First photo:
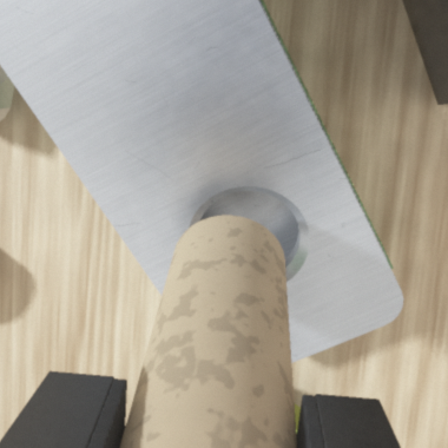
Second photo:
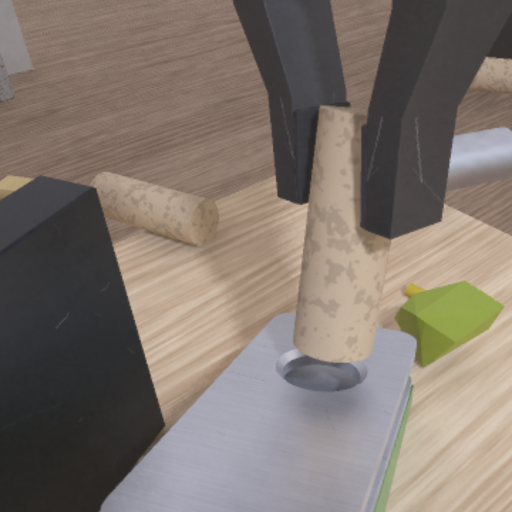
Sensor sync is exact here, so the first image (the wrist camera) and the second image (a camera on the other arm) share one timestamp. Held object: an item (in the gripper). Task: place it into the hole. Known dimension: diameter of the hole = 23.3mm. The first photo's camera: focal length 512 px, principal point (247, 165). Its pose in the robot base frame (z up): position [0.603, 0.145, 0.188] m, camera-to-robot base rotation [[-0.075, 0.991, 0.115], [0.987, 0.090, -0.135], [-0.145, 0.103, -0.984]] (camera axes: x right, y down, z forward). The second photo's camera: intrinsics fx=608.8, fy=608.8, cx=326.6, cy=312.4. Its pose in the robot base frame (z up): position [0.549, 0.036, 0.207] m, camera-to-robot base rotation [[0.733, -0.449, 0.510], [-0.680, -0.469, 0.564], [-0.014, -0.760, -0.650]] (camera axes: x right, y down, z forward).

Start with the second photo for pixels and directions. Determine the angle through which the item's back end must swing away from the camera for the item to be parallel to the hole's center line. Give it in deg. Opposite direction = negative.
-2
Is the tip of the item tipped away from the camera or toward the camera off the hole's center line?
toward
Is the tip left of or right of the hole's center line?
right
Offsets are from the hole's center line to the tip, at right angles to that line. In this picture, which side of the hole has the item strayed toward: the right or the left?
It has strayed toward the right.
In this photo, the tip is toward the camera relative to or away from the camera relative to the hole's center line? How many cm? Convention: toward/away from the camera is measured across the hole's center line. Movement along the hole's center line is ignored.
toward, 0.30 cm
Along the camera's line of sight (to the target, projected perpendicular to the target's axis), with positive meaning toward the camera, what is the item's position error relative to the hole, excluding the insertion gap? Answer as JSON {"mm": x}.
{"mm": 3.0}
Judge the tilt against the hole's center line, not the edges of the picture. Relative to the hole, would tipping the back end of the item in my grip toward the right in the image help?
No
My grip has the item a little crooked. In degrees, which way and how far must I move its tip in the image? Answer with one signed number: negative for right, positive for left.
-3°
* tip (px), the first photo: (229, 263)
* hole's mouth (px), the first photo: (248, 242)
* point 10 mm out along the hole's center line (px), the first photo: (248, 267)
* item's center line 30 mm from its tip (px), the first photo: (216, 381)
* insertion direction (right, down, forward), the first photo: [0.01, -0.37, 0.93]
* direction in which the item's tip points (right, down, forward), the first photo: [0.03, -0.42, 0.91]
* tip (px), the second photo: (332, 344)
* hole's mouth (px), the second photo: (321, 367)
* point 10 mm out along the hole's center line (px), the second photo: (324, 337)
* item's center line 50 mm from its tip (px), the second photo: (357, 168)
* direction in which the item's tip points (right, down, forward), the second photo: [-0.13, 0.92, 0.38]
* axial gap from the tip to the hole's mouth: 0.95 cm
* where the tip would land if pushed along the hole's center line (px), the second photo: (330, 373)
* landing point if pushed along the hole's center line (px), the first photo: (230, 240)
